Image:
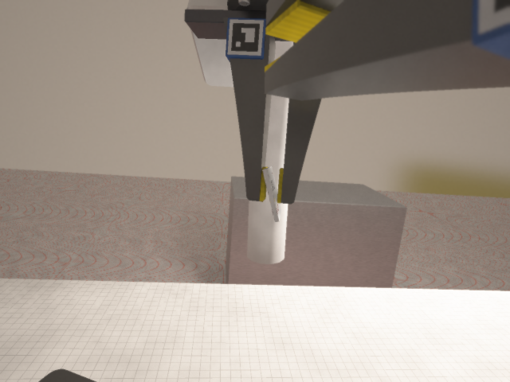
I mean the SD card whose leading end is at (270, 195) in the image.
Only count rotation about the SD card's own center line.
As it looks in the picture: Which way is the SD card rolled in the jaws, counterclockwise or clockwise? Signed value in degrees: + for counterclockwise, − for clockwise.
17

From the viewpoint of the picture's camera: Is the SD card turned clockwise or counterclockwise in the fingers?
counterclockwise
